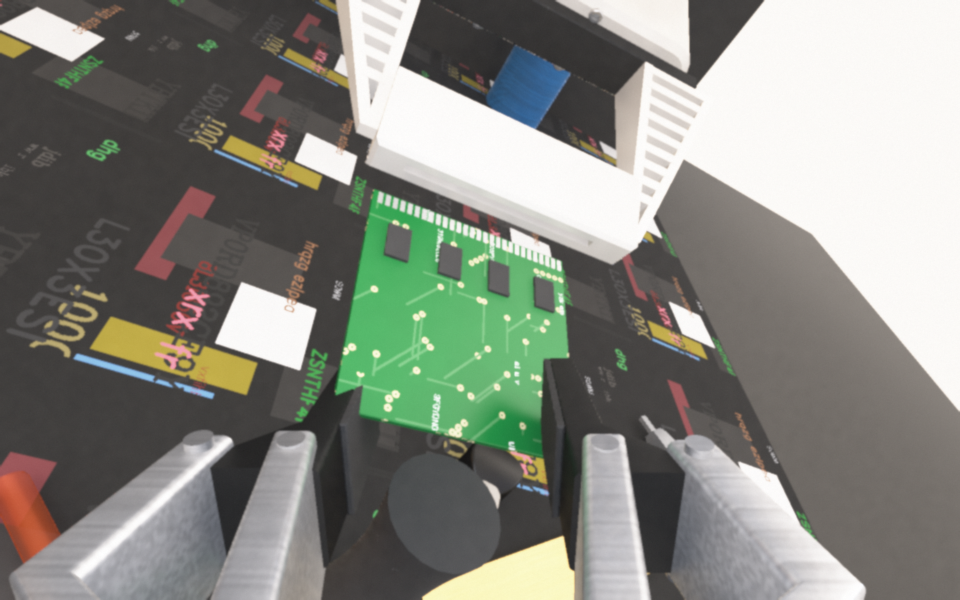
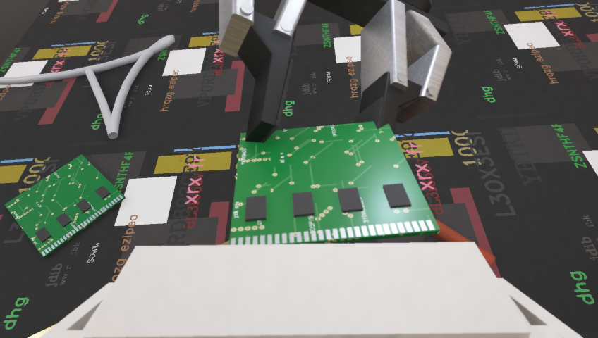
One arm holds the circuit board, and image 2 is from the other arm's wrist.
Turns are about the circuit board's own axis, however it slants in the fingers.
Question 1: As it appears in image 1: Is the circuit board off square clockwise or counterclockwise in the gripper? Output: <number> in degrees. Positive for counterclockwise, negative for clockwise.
-29
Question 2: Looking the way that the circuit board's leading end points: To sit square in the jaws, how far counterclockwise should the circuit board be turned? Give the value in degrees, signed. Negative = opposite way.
29
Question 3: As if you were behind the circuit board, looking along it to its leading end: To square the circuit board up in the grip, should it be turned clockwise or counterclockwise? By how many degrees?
Counterclockwise, 29°
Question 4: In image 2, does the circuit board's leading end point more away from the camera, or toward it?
Toward
